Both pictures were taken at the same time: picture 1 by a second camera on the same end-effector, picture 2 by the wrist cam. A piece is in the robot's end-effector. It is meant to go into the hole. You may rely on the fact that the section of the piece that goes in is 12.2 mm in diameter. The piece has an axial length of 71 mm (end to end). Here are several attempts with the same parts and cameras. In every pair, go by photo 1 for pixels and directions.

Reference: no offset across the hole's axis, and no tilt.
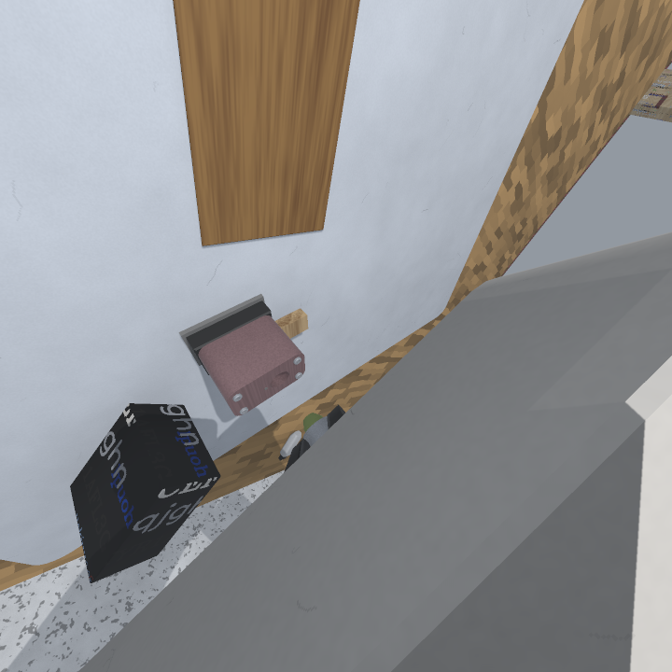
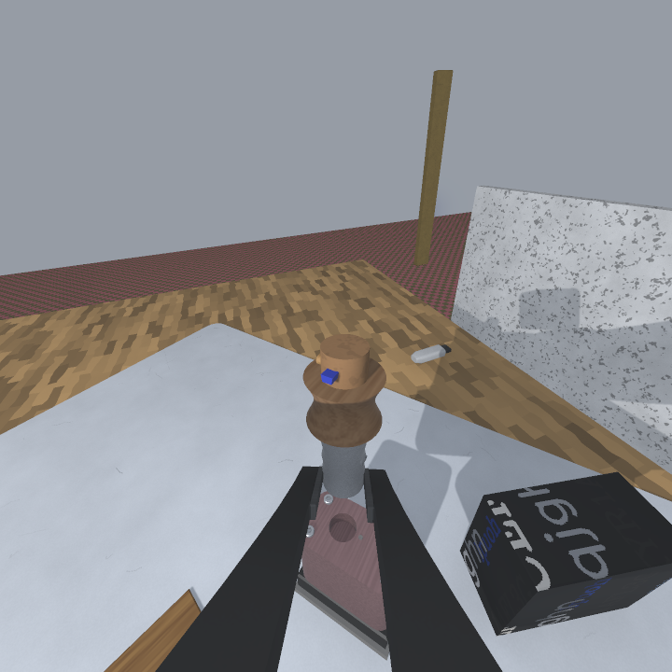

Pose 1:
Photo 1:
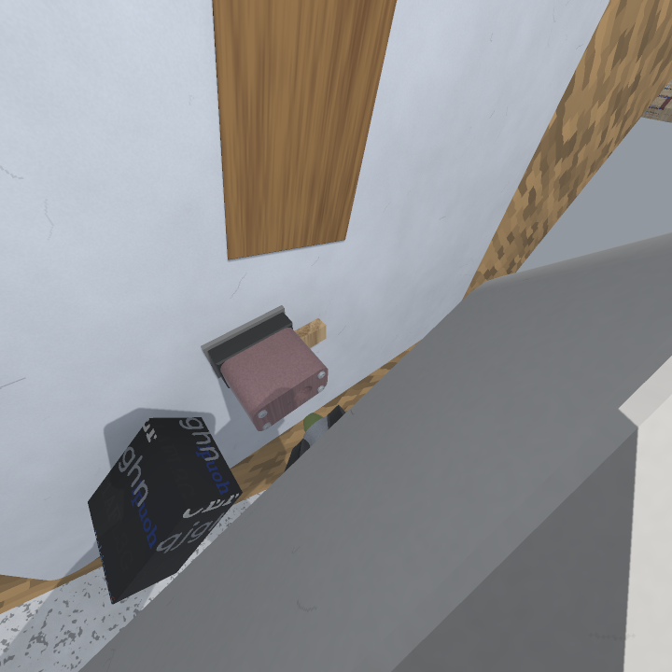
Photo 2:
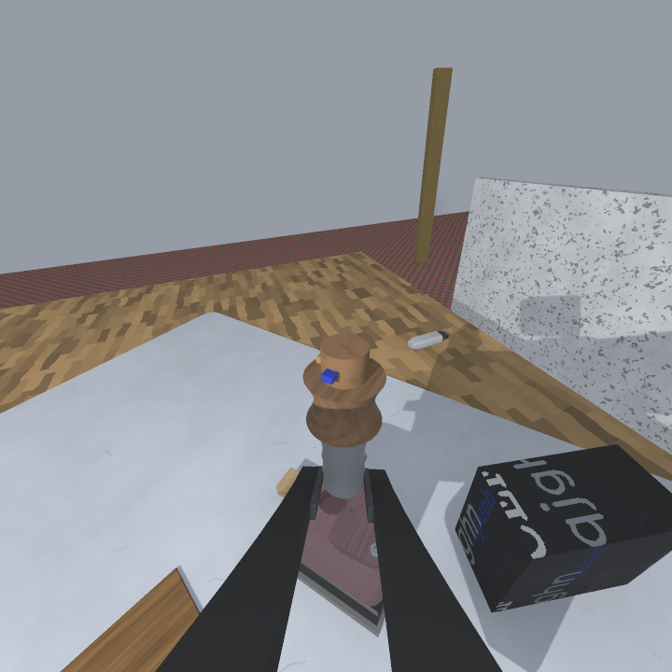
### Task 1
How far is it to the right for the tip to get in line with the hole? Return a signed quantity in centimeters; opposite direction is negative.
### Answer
0.5
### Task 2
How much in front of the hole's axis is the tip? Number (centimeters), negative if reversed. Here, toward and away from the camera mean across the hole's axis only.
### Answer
0.2
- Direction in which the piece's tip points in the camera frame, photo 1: [-0.63, -0.64, 0.44]

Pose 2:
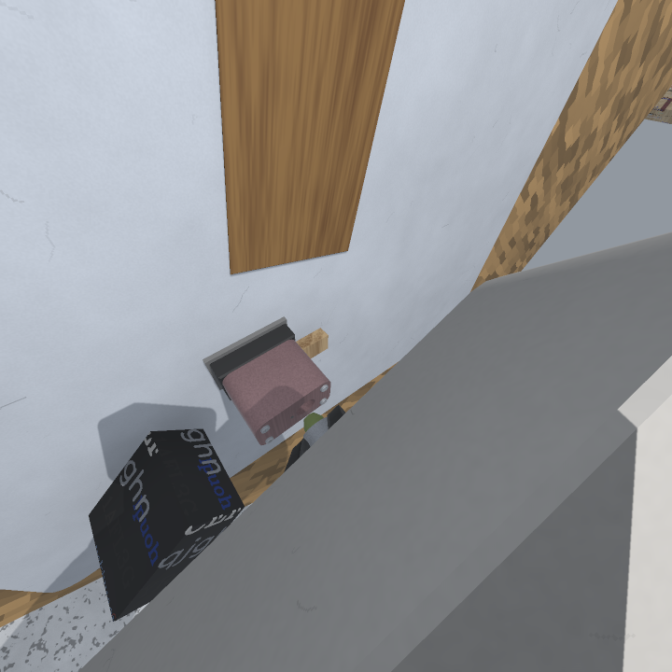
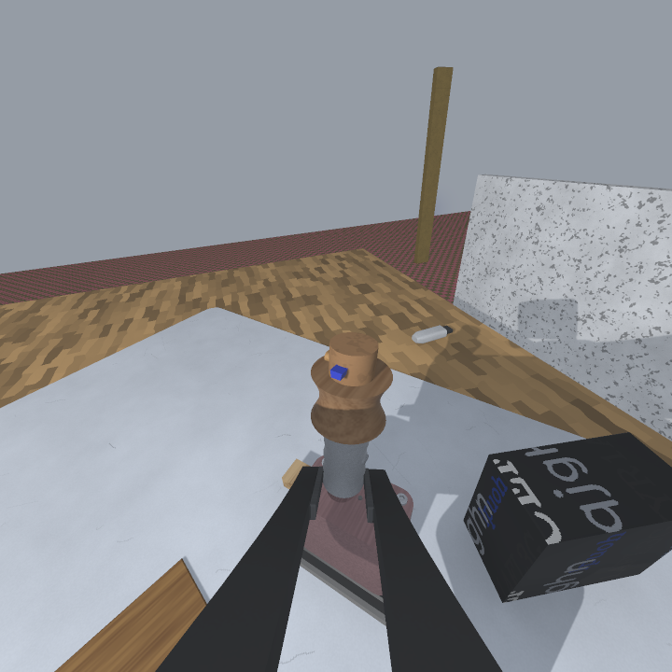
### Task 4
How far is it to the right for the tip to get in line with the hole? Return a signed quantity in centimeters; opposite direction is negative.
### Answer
0.2
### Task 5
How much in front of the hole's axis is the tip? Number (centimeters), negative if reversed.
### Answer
0.5
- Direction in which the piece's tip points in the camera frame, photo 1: [-0.60, -0.68, 0.41]

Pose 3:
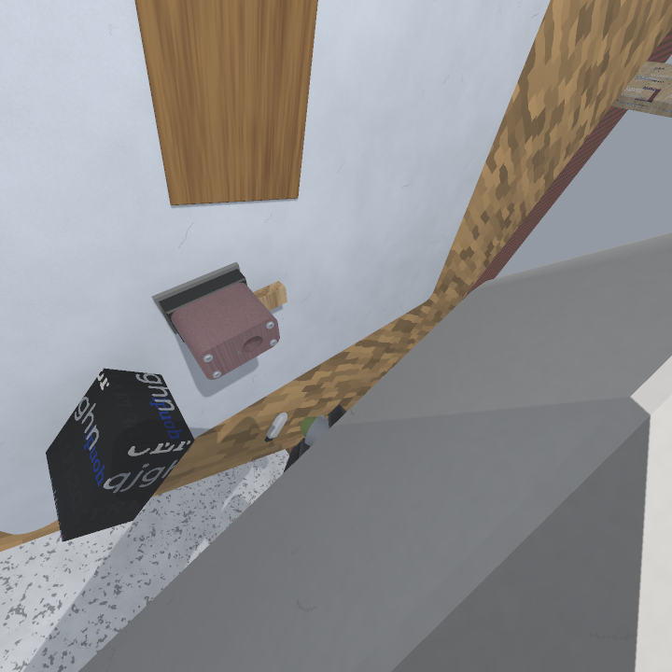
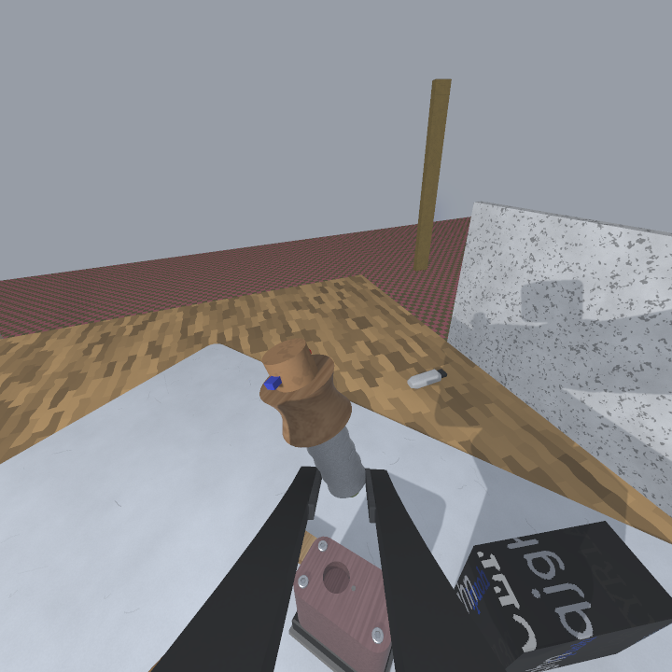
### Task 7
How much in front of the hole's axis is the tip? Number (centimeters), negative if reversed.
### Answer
-1.1
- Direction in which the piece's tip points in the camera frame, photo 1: [-0.84, -0.39, 0.38]

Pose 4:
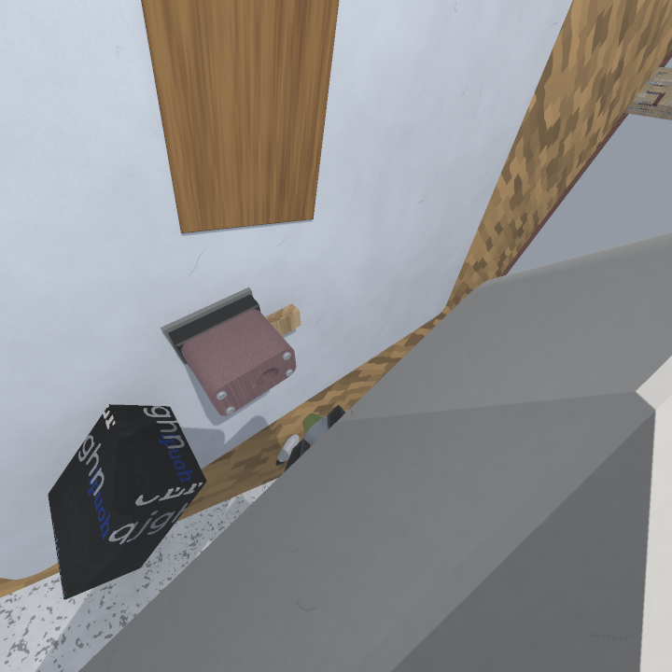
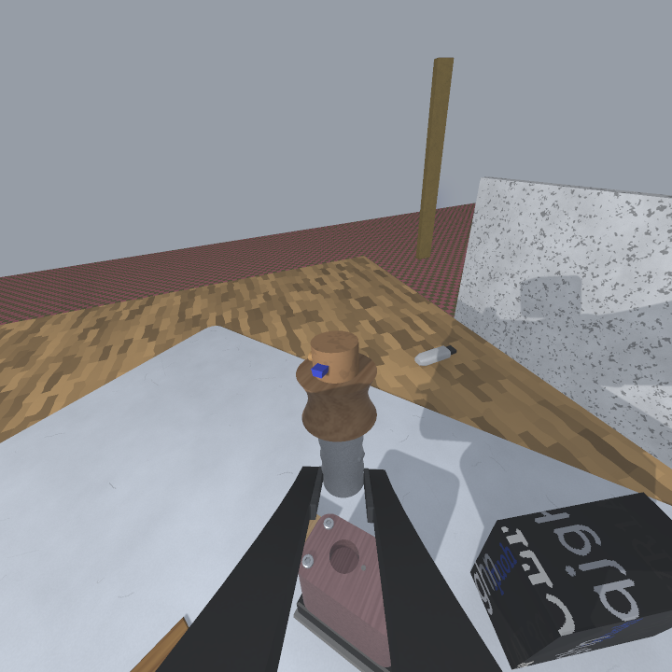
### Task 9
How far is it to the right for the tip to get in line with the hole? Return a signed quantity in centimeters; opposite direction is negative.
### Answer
-0.3
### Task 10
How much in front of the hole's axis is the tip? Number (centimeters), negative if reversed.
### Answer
-1.2
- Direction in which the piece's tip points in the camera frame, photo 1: [-0.68, -0.62, 0.39]
